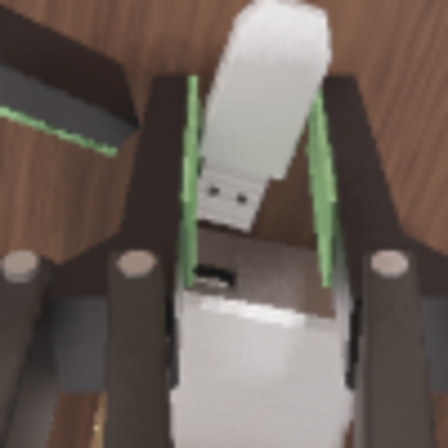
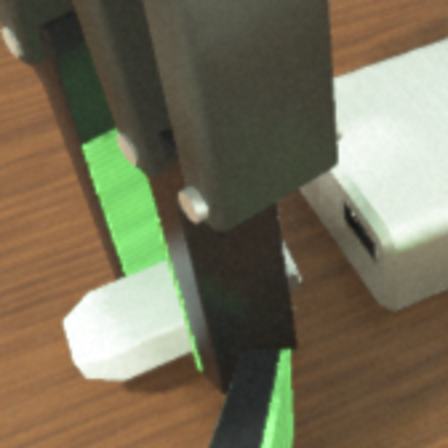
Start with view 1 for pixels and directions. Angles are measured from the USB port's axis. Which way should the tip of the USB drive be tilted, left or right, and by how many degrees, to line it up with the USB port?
Right, 6 degrees
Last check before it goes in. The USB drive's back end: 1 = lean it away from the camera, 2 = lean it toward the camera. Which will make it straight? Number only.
2
